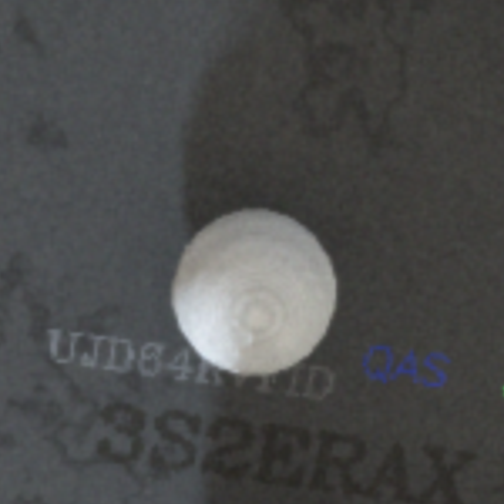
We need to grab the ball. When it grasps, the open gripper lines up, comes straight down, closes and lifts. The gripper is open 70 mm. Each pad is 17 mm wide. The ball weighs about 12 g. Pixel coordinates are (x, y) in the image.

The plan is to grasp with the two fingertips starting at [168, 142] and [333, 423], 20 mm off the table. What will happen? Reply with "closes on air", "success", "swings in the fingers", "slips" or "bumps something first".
success
